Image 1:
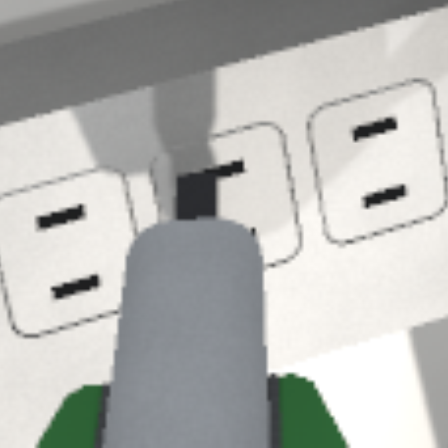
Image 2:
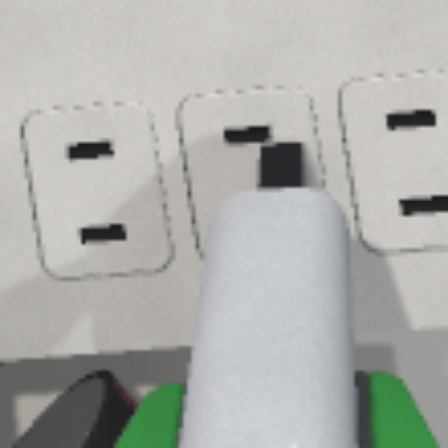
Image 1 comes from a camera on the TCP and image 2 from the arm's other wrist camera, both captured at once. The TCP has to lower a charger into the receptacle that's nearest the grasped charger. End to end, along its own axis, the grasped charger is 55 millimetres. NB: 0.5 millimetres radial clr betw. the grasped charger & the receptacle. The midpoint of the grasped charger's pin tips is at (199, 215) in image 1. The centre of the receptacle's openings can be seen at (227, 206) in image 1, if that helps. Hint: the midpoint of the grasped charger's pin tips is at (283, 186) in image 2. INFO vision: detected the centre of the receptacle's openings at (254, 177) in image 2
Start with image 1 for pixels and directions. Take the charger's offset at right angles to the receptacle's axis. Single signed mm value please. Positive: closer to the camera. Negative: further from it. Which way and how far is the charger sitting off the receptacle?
1.0
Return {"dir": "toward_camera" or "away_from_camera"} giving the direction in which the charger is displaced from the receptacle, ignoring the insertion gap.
{"dir": "toward_camera"}
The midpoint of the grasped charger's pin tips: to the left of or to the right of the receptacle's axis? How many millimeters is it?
left, 4.5 mm
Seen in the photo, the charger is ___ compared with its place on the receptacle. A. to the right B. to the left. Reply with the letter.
B
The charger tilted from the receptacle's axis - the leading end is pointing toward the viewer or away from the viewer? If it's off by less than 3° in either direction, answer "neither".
away
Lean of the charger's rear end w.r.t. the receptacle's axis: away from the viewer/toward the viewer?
toward
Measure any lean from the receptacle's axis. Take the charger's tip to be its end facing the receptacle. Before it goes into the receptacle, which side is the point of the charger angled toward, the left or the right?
It's angled toward the right.
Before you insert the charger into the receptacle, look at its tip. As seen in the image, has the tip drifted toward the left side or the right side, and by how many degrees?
The right side, 8 degrees
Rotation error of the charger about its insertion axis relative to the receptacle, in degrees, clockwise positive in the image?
+8
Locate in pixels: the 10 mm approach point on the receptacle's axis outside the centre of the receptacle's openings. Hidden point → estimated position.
(237, 260)
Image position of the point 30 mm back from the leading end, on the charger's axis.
(192, 387)
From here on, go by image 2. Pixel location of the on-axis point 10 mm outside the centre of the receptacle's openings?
(239, 221)
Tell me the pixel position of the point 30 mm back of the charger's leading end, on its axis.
(275, 361)
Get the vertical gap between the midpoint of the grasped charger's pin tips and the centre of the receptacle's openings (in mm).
1.2 mm
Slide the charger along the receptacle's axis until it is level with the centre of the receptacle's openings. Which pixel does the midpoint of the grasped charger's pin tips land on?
(284, 181)
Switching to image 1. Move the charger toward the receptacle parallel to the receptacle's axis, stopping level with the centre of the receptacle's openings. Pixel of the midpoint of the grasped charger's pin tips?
(198, 209)
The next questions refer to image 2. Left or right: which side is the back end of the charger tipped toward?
Right
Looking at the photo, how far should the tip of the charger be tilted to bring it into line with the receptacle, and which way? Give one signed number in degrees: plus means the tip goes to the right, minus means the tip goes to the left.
10°
